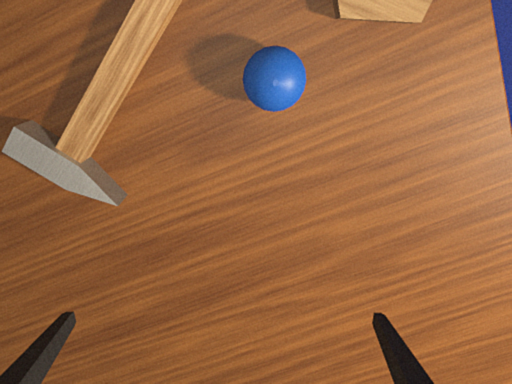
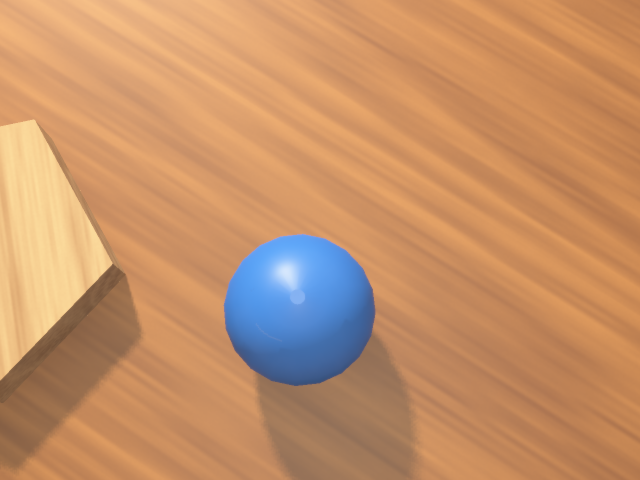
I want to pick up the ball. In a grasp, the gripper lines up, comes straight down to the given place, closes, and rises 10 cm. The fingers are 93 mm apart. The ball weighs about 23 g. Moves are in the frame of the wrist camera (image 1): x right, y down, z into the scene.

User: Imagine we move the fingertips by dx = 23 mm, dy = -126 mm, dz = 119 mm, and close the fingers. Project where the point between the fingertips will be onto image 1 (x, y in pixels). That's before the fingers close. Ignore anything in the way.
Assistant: (276, 55)

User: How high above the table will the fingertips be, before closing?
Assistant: 25 mm

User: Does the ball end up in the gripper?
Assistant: No

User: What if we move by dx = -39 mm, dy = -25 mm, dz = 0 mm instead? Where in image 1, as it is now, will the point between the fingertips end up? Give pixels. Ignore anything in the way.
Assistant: (99, 238)

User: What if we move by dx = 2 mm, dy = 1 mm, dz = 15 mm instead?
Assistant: (233, 304)

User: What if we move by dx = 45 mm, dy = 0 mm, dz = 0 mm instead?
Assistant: (368, 317)
